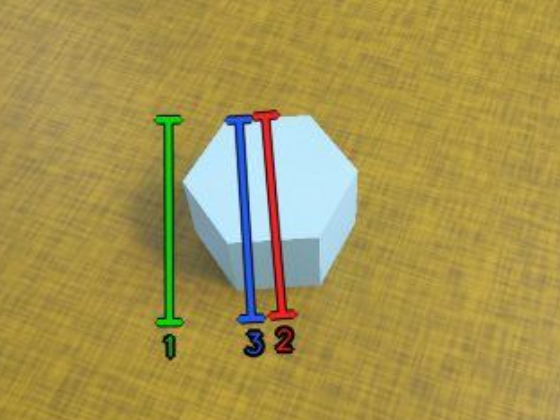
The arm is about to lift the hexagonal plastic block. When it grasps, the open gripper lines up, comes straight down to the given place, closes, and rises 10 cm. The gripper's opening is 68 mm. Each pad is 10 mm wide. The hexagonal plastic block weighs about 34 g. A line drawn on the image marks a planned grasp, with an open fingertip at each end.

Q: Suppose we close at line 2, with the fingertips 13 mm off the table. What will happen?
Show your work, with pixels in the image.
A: Open fingertips: (265, 115) and (282, 315)
Way in: clear.
The fingers overlap it by 12 mm from their tips.
Width at the pads: 41 mm
Once gripped, the pads press on it head-on.
Weight: about 34 g
Center of mass: (273, 202), 0 mm horizontally from the middle of where it's gripped
The pads can hold that.
Answer: It's held firmly, and lifts cleanly.
